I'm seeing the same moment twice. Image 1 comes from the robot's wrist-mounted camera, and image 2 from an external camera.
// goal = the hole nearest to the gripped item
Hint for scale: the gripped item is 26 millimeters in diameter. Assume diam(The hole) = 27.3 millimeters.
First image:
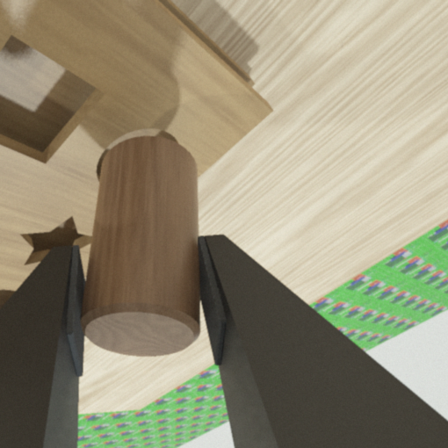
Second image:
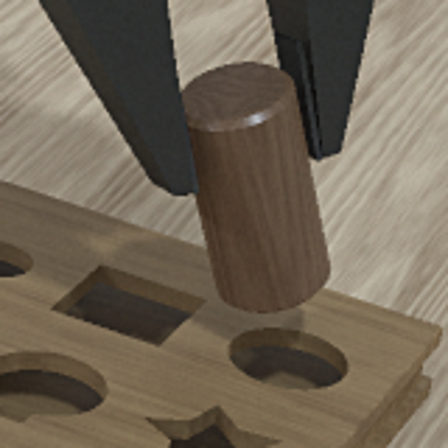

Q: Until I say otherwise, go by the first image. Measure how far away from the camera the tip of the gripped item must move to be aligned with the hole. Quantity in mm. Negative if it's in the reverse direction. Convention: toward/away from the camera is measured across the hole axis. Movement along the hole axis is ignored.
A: 10.9
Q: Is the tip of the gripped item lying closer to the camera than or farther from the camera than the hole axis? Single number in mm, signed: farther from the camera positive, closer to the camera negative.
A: -10.9
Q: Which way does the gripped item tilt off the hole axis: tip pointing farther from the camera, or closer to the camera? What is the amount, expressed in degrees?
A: 6 degrees farther
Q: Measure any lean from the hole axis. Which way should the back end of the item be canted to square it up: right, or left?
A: It should be canted right.
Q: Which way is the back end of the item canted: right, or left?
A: It's canted left.
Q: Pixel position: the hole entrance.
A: (139, 164)
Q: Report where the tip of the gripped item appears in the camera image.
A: (149, 169)
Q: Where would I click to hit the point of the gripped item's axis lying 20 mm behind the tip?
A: (146, 227)
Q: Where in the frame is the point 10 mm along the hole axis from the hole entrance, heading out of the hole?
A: (148, 187)
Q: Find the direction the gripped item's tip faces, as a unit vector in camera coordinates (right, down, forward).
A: [0.06, -0.84, 0.54]
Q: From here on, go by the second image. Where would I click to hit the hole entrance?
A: (288, 358)
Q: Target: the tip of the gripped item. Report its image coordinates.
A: (274, 281)
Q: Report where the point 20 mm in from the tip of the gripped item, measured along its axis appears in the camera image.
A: (258, 206)
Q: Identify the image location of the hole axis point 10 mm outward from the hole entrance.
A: (295, 319)
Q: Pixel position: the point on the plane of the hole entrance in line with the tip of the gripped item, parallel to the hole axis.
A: (265, 333)
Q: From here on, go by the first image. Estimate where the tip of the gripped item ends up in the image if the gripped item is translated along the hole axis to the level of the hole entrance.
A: (135, 137)
